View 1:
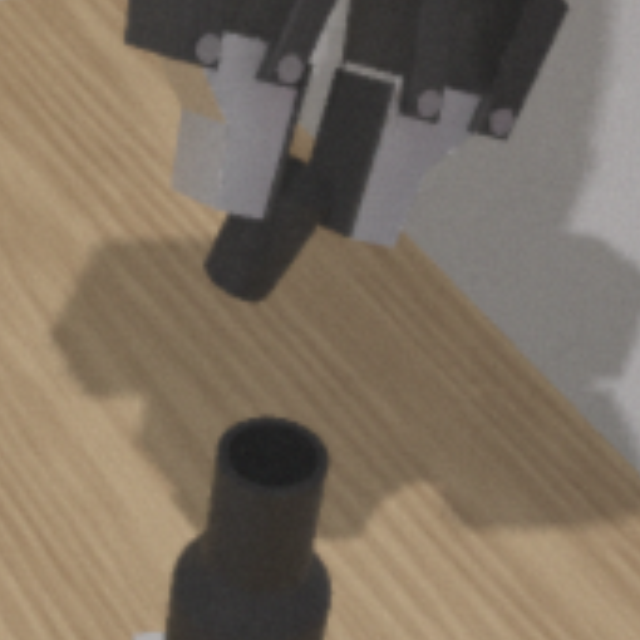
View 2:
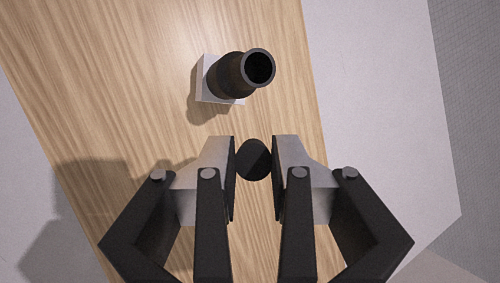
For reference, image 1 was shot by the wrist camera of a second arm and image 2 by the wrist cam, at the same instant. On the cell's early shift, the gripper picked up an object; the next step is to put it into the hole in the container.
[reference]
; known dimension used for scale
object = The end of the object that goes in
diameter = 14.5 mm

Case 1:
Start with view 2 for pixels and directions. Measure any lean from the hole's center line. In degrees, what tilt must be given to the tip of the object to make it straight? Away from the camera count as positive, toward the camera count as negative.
-21°

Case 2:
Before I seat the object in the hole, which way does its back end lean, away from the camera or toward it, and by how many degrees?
Toward the camera, by 21 degrees.
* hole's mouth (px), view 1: (272, 455)
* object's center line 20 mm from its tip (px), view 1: (289, 190)
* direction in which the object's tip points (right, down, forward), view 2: [0.01, -0.15, 0.99]

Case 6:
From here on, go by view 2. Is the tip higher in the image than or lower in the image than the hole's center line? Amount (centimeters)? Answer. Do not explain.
lower, 4.0 cm

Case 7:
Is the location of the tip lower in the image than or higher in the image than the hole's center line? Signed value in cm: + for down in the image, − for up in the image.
4.0
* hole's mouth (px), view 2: (258, 68)
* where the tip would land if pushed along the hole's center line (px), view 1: (234, 297)
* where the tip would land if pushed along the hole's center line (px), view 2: (250, 149)
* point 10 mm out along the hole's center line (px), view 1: (279, 411)
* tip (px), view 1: (236, 277)

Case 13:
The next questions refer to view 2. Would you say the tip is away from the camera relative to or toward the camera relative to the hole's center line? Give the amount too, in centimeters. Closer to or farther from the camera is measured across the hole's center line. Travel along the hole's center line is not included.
toward, 0.1 cm

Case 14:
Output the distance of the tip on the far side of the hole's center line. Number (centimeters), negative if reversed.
-0.1
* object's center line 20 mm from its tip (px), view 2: (253, 161)
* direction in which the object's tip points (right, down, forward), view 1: [-0.37, 0.68, 0.63]
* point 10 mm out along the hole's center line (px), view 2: (267, 64)
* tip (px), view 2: (253, 151)
